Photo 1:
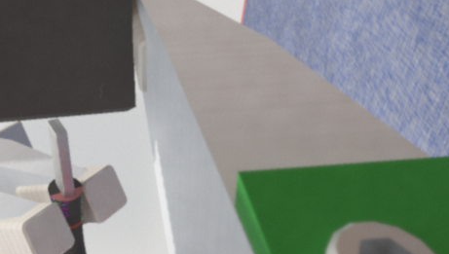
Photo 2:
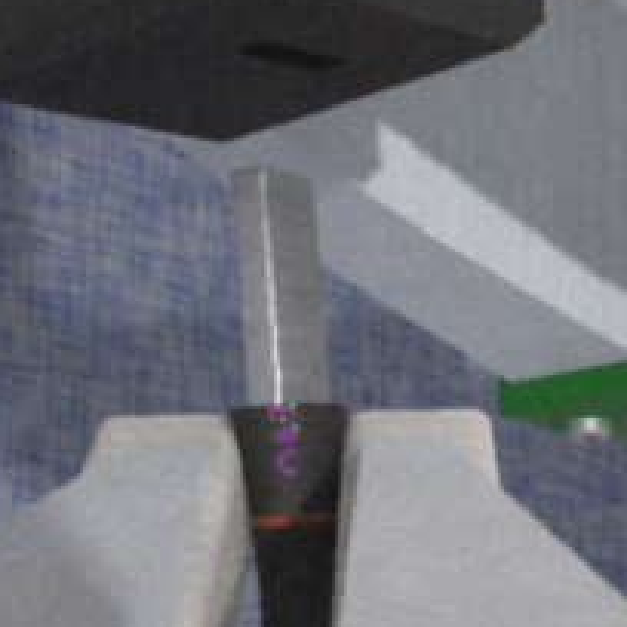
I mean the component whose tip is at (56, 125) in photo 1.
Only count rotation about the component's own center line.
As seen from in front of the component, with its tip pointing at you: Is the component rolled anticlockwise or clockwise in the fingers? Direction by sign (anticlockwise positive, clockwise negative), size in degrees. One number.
-24
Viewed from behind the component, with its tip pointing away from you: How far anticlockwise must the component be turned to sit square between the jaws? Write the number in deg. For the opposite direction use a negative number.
-24
